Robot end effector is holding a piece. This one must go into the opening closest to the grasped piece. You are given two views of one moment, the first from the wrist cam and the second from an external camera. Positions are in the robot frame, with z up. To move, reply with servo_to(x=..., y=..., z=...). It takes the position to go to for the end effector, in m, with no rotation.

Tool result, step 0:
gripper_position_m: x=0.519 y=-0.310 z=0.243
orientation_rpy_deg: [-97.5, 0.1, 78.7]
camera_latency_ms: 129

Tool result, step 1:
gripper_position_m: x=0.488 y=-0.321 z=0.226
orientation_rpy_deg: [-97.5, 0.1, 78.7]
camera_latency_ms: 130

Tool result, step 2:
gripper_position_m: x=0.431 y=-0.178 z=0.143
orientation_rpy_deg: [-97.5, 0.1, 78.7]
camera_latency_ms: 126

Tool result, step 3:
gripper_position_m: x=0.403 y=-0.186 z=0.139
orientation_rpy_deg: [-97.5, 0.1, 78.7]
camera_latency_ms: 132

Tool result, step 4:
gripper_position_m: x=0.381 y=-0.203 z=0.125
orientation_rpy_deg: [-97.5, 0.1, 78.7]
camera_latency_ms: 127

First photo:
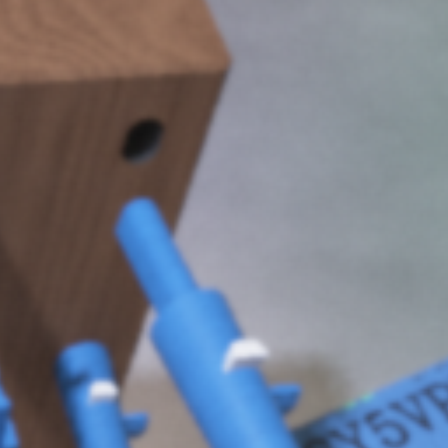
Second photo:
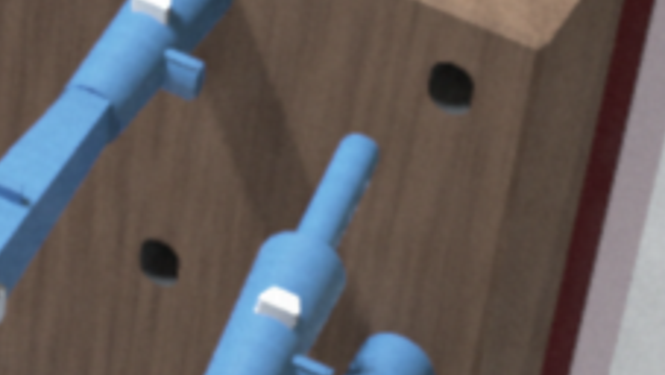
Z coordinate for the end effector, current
0.125 m
